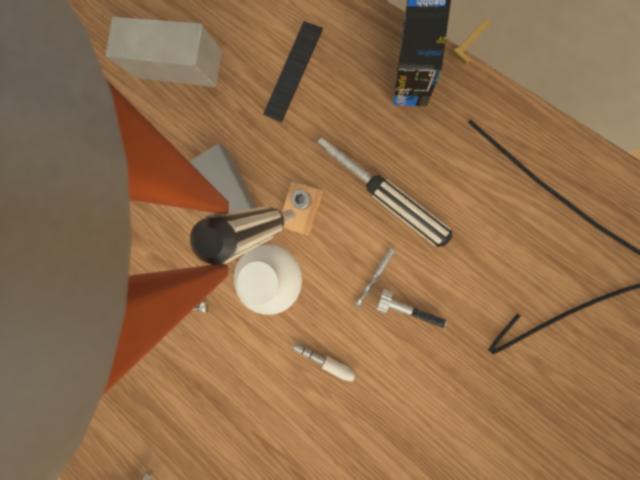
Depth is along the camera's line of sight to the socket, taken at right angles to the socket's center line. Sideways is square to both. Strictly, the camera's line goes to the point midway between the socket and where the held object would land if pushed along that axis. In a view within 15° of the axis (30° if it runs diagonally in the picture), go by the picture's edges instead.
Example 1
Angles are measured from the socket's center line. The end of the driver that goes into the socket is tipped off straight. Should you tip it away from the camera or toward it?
toward
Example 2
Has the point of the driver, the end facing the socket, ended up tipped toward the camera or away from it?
Away from it
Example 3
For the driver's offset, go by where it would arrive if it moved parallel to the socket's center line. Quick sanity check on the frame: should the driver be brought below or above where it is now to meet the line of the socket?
Above
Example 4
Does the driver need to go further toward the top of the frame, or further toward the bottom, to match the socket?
Further toward the top
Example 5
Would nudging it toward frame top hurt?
No
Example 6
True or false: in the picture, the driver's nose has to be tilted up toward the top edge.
False
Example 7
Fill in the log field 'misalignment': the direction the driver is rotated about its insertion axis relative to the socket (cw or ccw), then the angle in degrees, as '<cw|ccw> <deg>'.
ccw 17
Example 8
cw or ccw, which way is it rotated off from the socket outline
ccw
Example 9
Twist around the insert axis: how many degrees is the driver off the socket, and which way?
17°, counterclockwise
